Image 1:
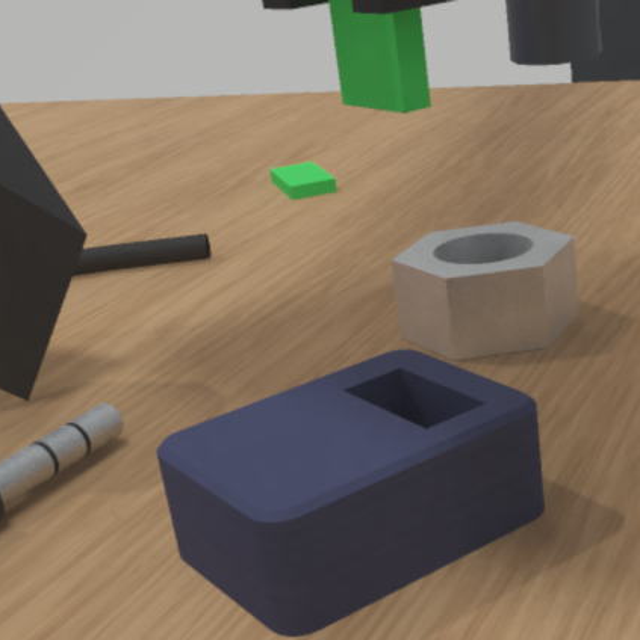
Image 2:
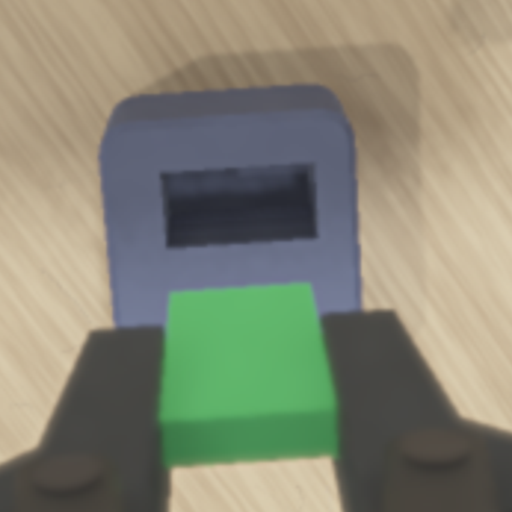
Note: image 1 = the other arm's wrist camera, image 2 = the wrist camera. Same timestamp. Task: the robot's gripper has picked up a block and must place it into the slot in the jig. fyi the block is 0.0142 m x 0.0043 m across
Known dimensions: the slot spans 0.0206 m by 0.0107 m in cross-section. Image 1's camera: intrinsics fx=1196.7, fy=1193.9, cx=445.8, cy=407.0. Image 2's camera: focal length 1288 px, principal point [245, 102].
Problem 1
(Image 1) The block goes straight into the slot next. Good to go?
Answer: Yes. It's lined up and straight, so push it straight in.
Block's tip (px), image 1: [385, 105]
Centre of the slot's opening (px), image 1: [412, 396]
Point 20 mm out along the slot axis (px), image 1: [396, 265]
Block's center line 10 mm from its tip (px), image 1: [376, 27]
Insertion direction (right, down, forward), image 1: [0.10, 0.91, 0.41]
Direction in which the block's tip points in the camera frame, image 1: [0.10, 0.91, 0.41]
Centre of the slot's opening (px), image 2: [240, 206]
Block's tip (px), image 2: [241, 307]
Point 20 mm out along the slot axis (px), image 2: [244, 255]
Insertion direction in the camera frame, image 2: [-0.03, -0.22, 0.98]
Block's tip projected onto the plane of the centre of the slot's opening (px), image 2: [233, 192]
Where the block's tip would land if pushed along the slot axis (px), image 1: [420, 390]
